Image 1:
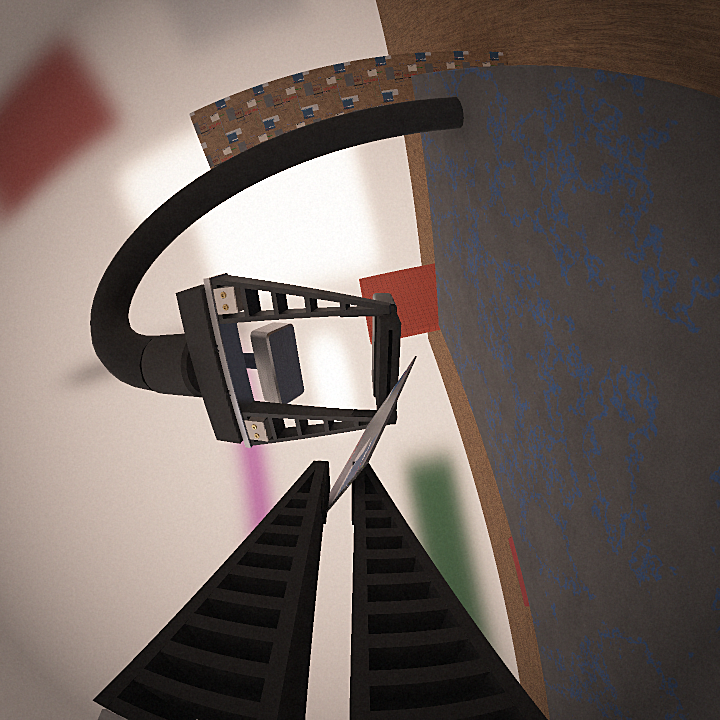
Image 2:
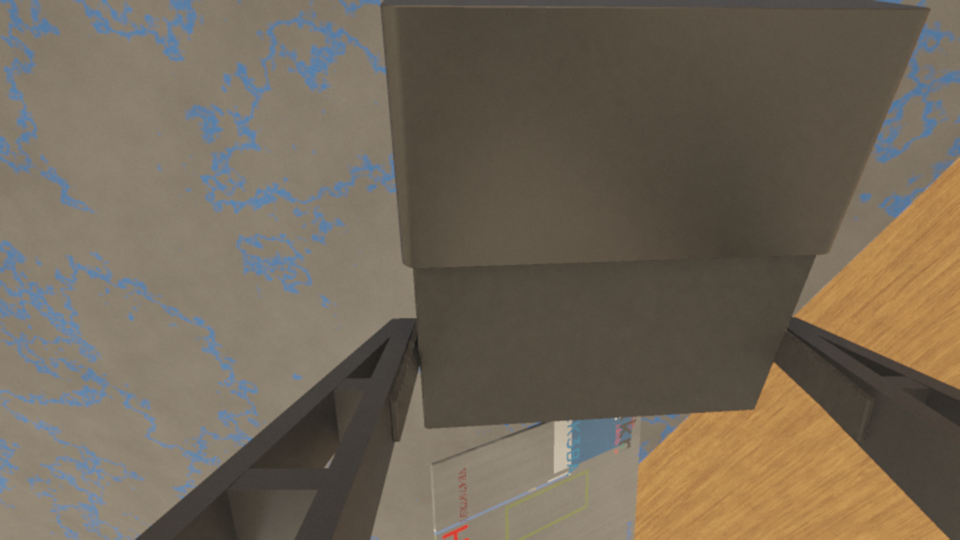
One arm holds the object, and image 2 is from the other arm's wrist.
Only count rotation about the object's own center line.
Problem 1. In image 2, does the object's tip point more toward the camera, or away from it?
Toward
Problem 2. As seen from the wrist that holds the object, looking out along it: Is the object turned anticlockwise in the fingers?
No
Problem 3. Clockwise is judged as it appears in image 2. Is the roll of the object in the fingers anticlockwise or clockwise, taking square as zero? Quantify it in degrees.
Anticlockwise, 28 degrees
